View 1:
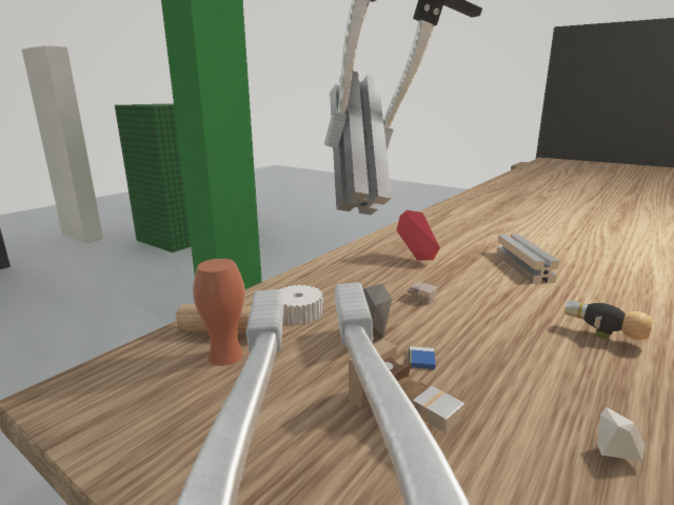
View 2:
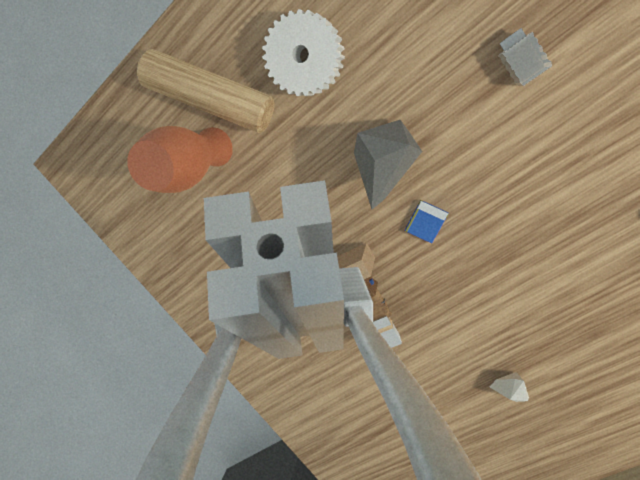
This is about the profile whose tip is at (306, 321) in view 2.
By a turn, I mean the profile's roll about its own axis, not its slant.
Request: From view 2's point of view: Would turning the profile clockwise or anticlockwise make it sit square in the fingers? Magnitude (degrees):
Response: 2 degrees clockwise

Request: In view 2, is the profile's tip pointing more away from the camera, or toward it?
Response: Away

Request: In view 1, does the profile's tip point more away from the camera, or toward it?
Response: Toward
